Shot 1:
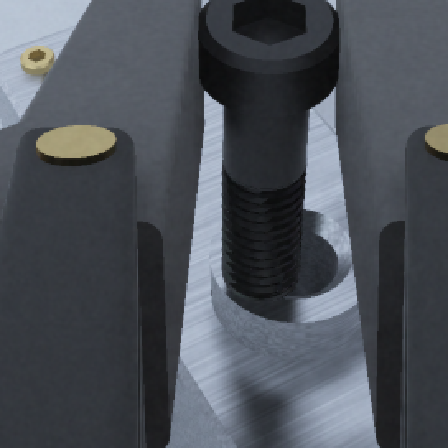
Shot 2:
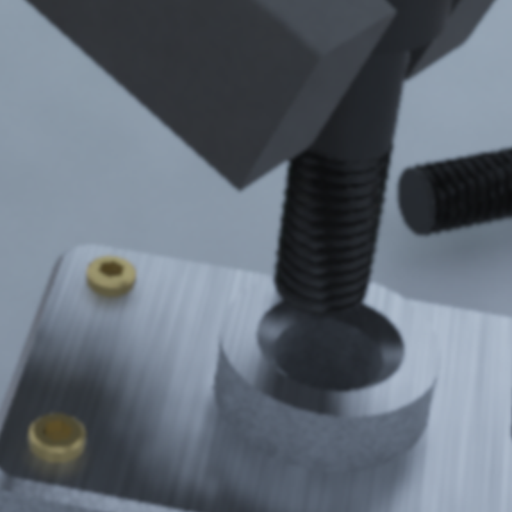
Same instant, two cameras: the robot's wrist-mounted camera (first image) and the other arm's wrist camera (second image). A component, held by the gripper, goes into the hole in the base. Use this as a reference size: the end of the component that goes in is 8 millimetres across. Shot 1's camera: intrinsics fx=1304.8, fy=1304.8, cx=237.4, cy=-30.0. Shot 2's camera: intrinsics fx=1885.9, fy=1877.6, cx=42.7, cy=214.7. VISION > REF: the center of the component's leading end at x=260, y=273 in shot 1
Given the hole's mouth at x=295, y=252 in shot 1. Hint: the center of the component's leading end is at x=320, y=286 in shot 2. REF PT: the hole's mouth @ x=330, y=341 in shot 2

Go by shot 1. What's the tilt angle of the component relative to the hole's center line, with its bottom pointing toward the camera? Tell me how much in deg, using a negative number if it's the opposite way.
0.4
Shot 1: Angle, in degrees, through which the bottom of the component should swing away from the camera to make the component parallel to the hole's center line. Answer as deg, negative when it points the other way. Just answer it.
0.4
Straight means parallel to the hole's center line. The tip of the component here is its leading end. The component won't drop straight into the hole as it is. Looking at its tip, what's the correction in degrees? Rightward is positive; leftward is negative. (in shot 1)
+1.9°
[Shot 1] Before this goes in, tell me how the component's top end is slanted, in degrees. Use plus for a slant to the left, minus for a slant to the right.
-1.9°
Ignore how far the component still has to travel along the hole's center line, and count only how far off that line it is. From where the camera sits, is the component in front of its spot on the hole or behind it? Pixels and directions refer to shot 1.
in front
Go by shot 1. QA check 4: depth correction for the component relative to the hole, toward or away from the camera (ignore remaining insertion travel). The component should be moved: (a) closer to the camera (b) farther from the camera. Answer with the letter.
b
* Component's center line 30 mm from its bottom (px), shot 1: x=268, y=44
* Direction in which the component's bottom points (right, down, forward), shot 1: [-0.01, 0.80, 0.60]
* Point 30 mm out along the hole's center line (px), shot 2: x=386, y=22
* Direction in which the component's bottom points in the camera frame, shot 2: [-0.02, 0.78, 0.63]
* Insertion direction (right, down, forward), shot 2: [-0.04, 0.79, 0.61]
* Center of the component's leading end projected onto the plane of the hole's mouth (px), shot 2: x=318, y=299
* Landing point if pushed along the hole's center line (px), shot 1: x=260, y=282
